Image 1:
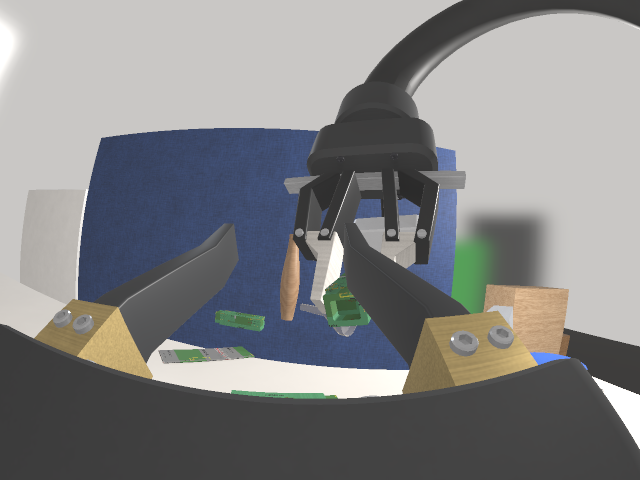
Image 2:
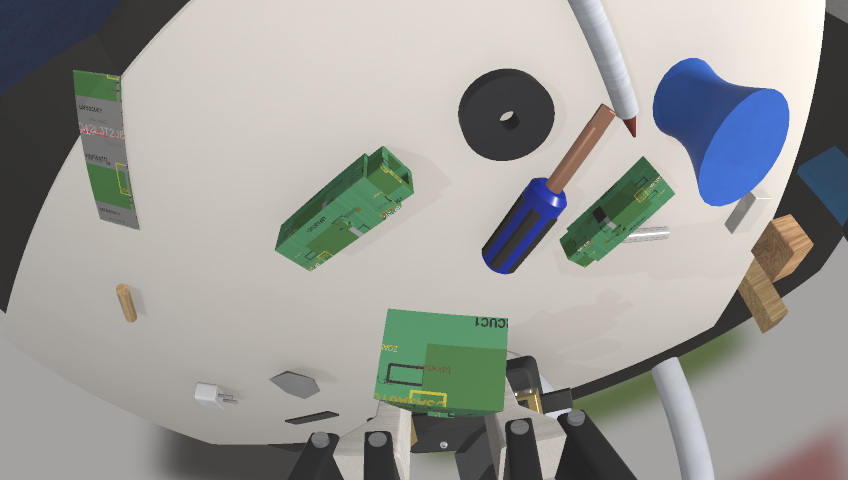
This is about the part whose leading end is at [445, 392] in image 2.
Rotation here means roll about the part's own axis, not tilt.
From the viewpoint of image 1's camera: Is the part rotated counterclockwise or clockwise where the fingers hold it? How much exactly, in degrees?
counterclockwise, 10 deg
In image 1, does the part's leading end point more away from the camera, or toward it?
toward
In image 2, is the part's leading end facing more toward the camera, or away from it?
away
